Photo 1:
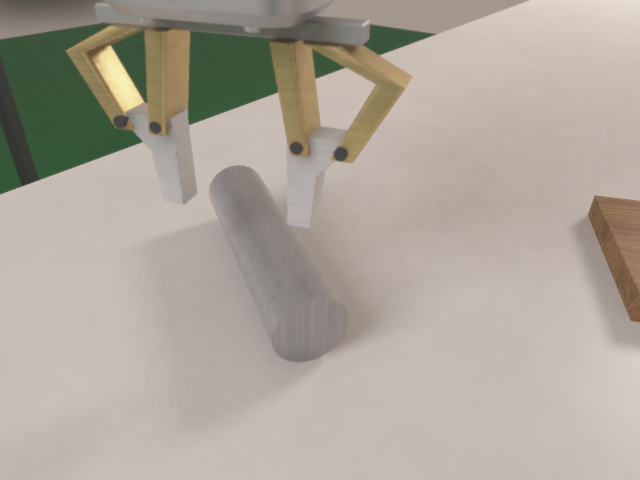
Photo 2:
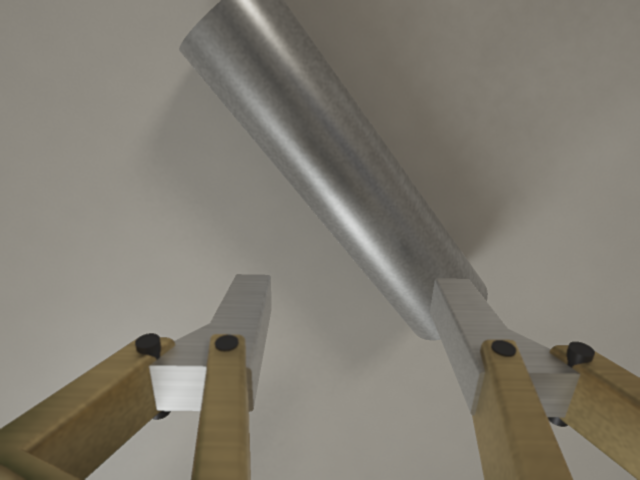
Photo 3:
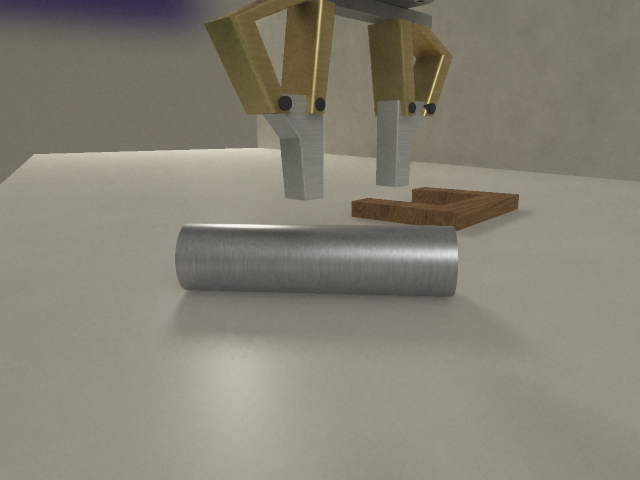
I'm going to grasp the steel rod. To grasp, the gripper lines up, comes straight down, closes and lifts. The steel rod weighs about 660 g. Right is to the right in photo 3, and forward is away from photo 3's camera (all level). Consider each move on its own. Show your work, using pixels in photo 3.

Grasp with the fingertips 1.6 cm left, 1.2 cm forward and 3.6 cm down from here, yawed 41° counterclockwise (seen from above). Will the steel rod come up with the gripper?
Open fingertips: (308, 285) and (316, 257)
Their height above the table: 1.1 cm
Way in: clear.
The fingers overlap it by 2.0 cm from their tips.
Width at the pads: 3.0 cm
Once gripped, the pads press on it head-on.
Weight: about 660 g
Center of mass: (316, 258), 0.1 cm horizontally from the middle of where it's gripped
The pads can hold that.
Answer: Yes

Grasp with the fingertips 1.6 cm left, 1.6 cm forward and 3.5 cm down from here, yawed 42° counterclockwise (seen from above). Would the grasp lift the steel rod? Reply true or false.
Open fingertips: (311, 279) and (317, 252)
Their height above the table: 1.2 cm
Way in: clear.
The fingers overlap it by 1.8 cm from their tips.
Width at the pads: 3.0 cm
Once gripped, the pads press on it head-on.
Weight: about 660 g
Center of mass: (316, 258), 0.1 cm horizontally from the middle of where it's gripped
The pads can hold that.
Answer: true
